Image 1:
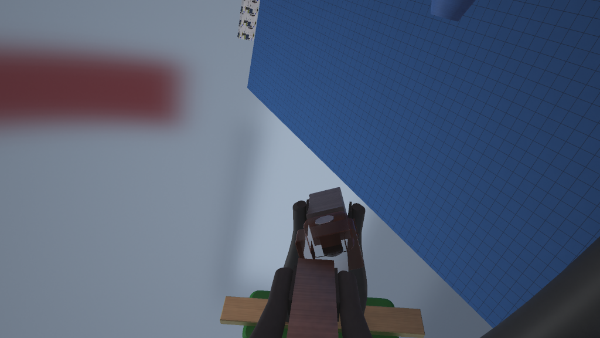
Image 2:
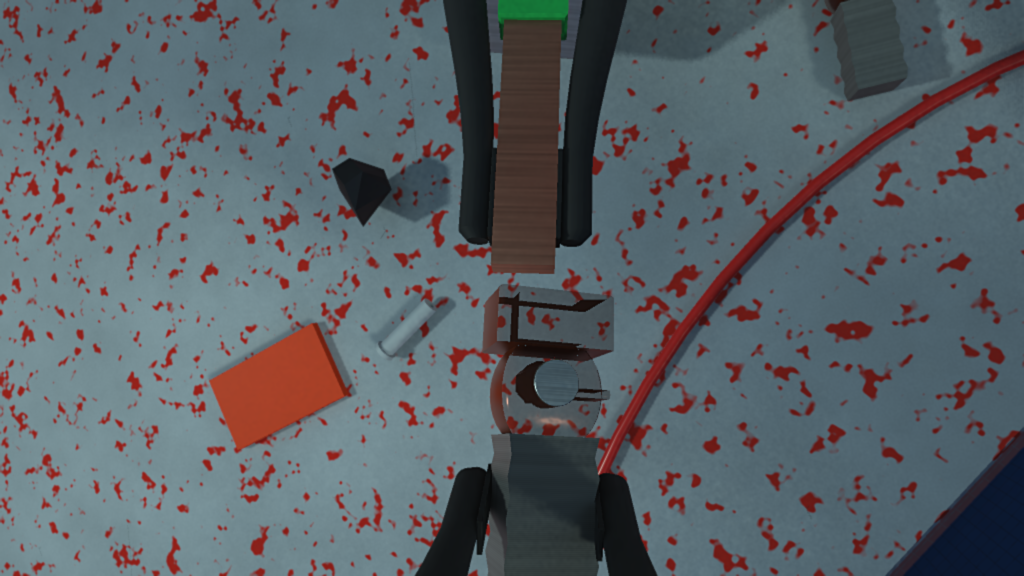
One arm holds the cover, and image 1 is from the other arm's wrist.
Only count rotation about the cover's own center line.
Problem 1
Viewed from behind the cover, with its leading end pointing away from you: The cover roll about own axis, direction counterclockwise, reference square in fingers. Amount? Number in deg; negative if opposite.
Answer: -17
